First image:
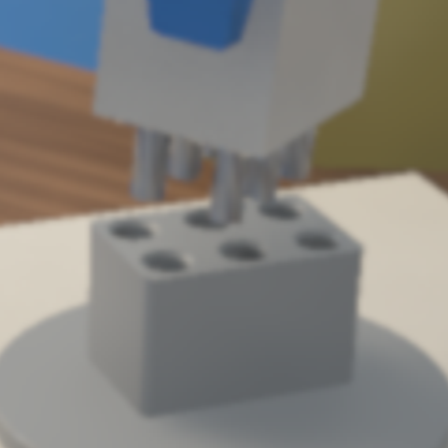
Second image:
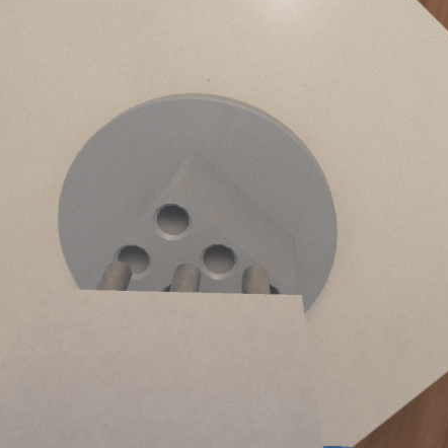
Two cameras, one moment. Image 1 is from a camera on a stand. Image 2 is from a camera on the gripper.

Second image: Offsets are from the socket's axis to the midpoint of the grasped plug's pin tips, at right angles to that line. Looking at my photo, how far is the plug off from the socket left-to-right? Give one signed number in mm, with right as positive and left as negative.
-0.8 mm
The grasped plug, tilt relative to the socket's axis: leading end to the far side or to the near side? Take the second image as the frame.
near side
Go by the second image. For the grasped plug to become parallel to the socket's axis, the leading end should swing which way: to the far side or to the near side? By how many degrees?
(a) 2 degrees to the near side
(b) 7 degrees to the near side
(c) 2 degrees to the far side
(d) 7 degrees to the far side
c
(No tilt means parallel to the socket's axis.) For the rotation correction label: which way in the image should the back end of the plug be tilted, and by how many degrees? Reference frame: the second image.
Left, 5°
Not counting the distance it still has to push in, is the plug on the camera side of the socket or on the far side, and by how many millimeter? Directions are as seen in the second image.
On the camera side, 0.8 mm.
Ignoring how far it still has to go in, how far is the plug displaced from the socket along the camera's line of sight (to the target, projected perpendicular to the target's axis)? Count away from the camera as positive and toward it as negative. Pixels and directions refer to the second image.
-0.8 mm
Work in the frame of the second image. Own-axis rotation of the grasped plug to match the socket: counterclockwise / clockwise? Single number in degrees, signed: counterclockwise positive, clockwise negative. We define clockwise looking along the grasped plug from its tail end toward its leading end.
-40
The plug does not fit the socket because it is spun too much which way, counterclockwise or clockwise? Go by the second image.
counterclockwise
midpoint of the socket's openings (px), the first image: (226, 234)
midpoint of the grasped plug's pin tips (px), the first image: (221, 185)
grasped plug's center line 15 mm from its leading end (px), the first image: (235, 83)
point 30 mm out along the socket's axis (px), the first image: (237, 31)
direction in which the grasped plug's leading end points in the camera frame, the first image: [-0.13, 0.87, 0.48]
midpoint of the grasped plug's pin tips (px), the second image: (187, 303)
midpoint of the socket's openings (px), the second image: (198, 281)
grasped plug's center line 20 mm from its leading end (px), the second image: (166, 412)
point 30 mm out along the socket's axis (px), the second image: (154, 428)
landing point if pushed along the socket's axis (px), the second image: (195, 276)
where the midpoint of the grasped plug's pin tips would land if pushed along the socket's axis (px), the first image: (218, 234)
